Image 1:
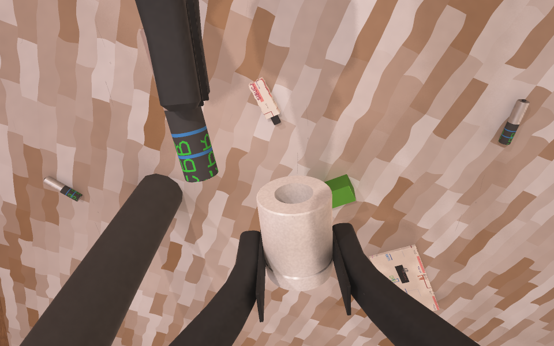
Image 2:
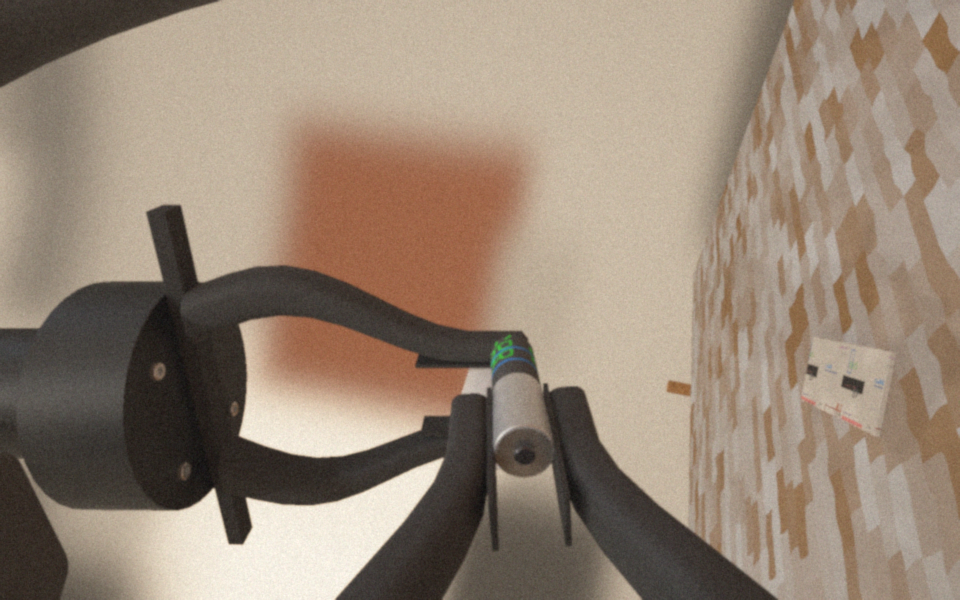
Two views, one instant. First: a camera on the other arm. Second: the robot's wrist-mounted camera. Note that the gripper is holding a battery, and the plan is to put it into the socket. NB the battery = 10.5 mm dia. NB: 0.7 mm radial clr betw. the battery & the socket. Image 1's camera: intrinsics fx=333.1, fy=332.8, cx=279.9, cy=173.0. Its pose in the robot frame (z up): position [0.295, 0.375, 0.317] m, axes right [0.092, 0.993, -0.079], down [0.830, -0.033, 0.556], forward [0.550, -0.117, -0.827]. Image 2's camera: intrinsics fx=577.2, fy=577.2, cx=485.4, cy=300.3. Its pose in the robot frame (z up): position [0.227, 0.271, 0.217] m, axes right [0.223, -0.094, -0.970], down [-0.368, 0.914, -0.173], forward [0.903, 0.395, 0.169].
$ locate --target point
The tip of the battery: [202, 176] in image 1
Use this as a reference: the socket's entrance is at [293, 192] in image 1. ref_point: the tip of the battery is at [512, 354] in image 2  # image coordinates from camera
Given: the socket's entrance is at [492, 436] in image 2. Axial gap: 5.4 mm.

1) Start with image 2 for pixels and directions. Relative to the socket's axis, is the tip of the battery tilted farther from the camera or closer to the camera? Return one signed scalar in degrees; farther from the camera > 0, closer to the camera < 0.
7

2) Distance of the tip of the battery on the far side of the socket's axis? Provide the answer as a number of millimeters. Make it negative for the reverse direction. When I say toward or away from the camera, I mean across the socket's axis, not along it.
-29

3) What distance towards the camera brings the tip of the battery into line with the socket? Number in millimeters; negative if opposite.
-29

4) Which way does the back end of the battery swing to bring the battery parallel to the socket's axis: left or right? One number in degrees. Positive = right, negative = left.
-6
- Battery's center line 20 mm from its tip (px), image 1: [184, 114]
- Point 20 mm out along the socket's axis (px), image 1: [289, 131]
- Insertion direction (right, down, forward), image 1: [0.08, 0.88, 0.47]
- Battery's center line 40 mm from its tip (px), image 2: [522, 440]
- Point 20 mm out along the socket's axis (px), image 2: [482, 486]
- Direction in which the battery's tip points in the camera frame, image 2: [0.00, -0.29, 0.96]
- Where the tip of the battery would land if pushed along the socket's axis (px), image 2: [514, 344]
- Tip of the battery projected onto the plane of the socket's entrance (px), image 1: [205, 191]

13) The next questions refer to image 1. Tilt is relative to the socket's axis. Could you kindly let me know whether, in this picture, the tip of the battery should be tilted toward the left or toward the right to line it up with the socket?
The tip should be tilted toward the left.

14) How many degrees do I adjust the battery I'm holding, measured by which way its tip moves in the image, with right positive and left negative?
-5°
